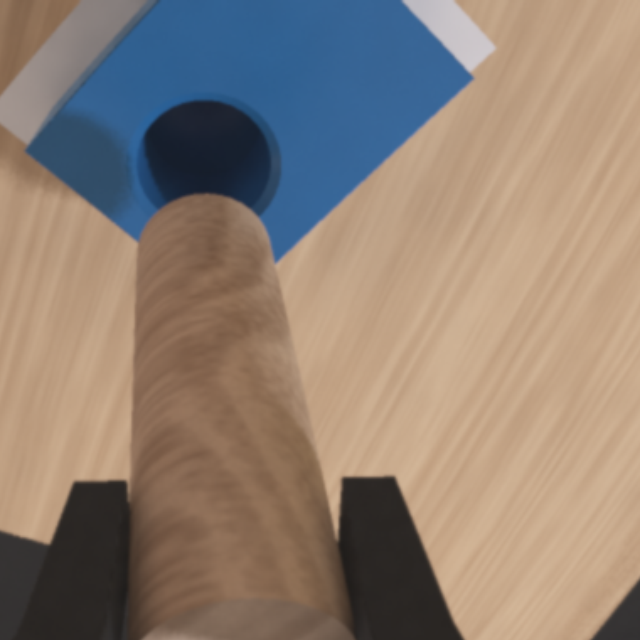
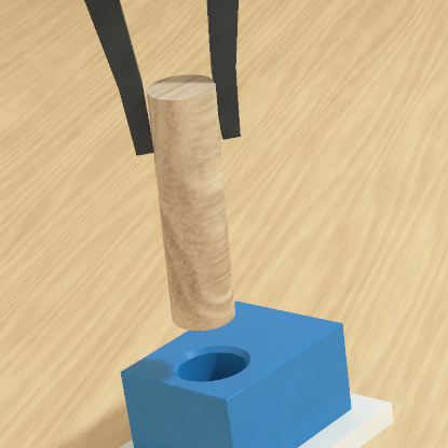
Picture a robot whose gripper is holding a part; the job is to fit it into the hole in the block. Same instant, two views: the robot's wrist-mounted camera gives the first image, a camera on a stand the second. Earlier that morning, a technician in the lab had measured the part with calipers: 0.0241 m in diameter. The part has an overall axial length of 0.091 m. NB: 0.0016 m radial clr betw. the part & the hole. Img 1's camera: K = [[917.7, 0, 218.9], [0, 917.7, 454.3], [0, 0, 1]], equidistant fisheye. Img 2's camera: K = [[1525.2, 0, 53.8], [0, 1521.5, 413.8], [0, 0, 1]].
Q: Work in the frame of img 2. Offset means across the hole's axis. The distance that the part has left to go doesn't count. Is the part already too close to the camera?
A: Yes
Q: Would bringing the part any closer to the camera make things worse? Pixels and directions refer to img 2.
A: Yes
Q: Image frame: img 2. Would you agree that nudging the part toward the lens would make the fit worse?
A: Yes
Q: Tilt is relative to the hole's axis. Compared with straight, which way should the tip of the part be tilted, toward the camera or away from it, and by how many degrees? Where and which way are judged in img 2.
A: Toward the camera, 5°
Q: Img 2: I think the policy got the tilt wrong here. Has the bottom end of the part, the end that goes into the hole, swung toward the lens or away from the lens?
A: away
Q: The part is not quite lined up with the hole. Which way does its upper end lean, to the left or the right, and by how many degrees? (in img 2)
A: To the right, 2°
